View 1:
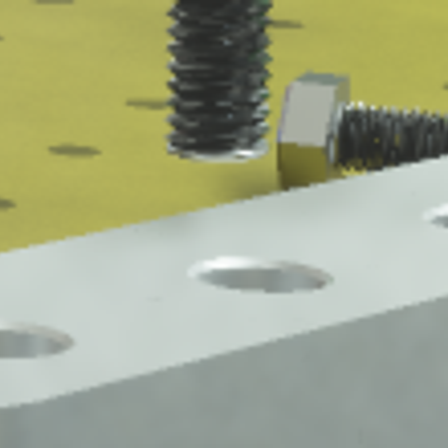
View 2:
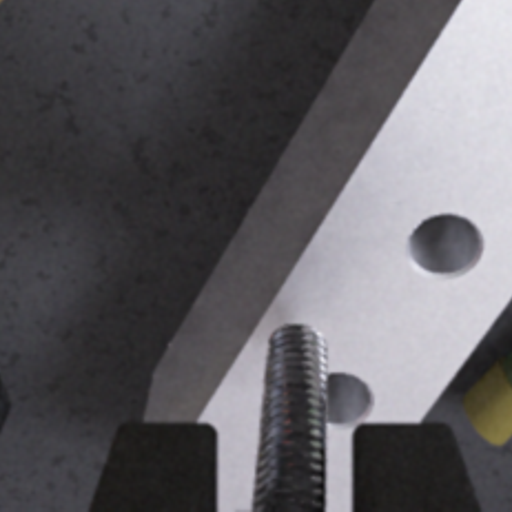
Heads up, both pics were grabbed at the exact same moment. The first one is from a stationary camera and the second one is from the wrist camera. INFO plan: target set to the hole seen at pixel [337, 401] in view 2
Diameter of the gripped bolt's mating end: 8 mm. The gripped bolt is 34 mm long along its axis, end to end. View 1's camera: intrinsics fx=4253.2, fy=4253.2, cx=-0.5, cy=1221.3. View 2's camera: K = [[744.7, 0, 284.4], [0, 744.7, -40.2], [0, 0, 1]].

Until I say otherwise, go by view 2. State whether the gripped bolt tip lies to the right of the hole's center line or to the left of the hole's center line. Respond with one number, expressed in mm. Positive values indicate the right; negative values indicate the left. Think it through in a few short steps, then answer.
Tip at (296, 346), hole at (337, 401)
Gap along the axis ≈ 5.4 mm
Pushed straight in, it lands at (296, 315)
Its miss has a component of 36.7 px to the left
Scale that way ≈ 7.13 px/mm
Offset = 36.7 / 7.13 = 5.1 mm
=> -5.1
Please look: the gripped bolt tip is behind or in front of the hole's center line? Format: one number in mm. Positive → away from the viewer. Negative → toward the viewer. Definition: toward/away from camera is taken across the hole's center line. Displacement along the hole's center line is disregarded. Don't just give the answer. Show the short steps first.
View 2: tip at (296, 346), hole at (337, 401)
View 1: tip at (217, 152), hole at (260, 275)
Let g be the gap along the axis, d the offset away from view 2's camera, and s the offset to the right in view 2
s ≈ -5.1 mm
In view 2 it looks -6.5 mm out along the axis: 0.73 g + 0.68 d + 0.02 s = -6.5
In view 1 it looks 8.7 mm out along the axis: 0.98 g - 0.22 d - 0.02 s = 8.7
Solving: g = 5.4 mm, d = -15.2 mm
=> -15.2
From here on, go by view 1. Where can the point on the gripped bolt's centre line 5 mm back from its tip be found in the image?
(218, 83)
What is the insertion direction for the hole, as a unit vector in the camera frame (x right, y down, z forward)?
[-0.05, 0.90, 0.43]
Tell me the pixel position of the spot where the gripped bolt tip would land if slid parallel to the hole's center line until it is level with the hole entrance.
(212, 225)
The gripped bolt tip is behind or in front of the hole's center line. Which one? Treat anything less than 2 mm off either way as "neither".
behind
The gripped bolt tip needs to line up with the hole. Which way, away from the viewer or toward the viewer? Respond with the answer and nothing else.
toward
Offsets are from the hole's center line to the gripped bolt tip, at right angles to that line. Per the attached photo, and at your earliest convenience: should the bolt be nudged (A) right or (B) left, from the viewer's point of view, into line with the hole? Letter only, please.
A
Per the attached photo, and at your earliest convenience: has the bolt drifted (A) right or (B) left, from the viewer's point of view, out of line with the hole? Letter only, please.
B
